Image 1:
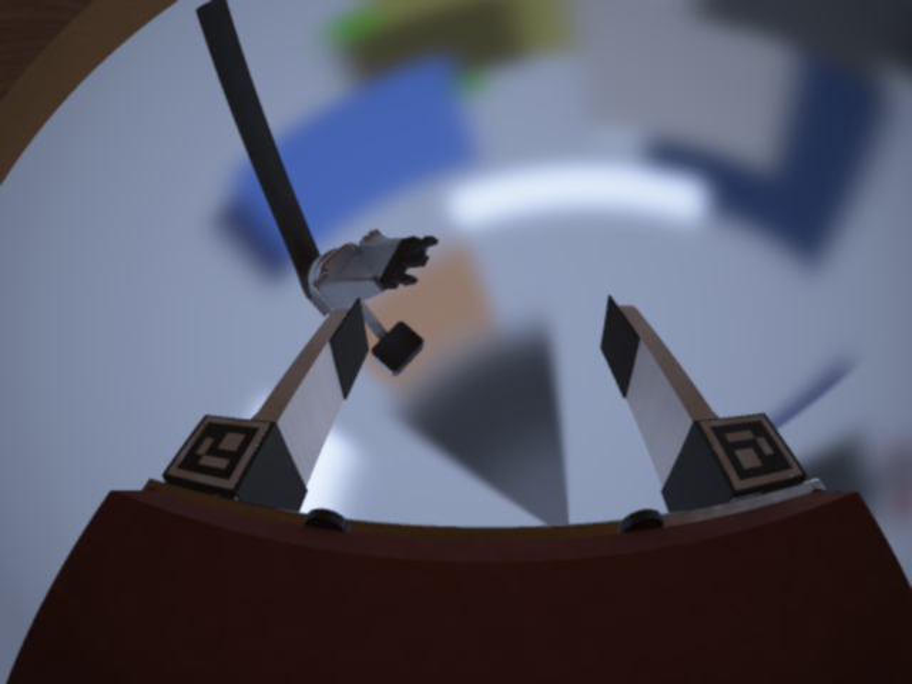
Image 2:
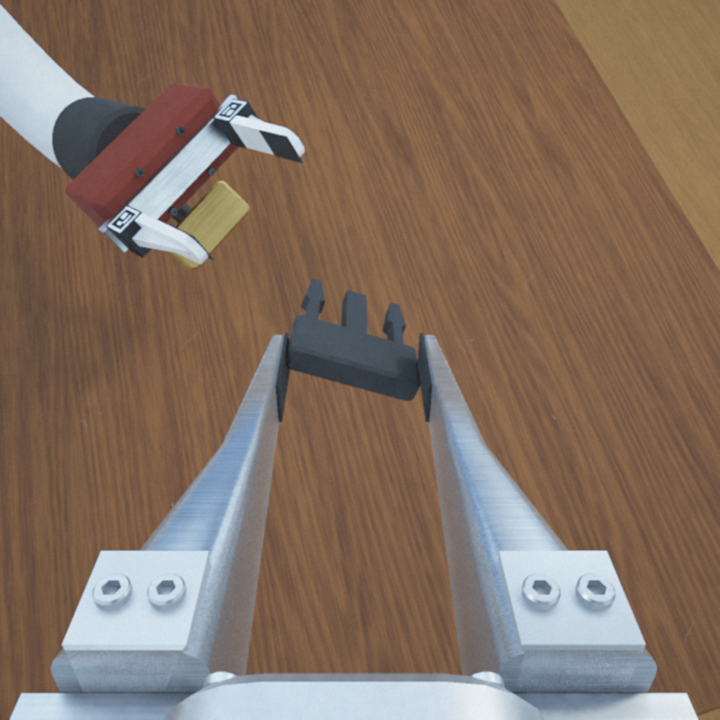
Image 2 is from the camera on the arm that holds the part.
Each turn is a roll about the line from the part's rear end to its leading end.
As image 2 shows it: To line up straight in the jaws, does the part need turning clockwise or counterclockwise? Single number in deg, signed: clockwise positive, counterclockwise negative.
-19.1
